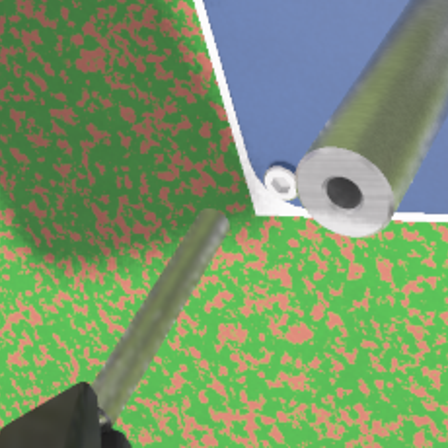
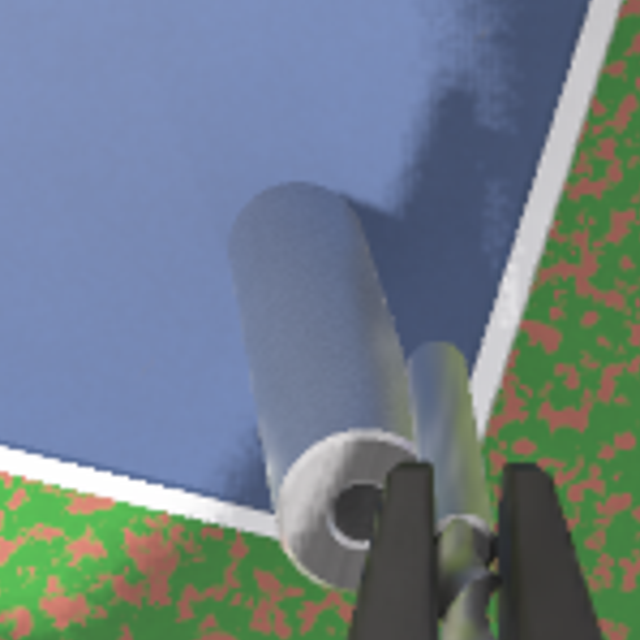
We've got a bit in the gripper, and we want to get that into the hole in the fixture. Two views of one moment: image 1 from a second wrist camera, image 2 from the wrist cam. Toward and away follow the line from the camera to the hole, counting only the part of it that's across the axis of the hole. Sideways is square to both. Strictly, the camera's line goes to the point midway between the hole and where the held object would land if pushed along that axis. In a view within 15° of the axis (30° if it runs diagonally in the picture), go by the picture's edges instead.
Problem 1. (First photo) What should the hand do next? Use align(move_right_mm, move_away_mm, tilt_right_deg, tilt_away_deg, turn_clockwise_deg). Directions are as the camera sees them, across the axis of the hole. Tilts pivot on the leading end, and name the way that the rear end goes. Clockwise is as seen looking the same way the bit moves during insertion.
align(8.4, -7.1, -3, -3, 0)
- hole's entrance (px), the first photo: (342, 195)
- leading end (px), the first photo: (215, 220)
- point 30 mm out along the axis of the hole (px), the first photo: (207, 414)
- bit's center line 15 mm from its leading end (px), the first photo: (147, 331)
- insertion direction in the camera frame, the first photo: [0.47, -0.37, 0.80]
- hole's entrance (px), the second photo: (363, 515)
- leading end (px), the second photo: (436, 367)
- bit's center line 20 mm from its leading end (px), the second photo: (455, 506)
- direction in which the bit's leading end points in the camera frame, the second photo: [0.00, -0.23, 0.97]
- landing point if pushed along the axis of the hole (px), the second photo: (425, 335)
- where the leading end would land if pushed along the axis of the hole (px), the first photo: (237, 189)
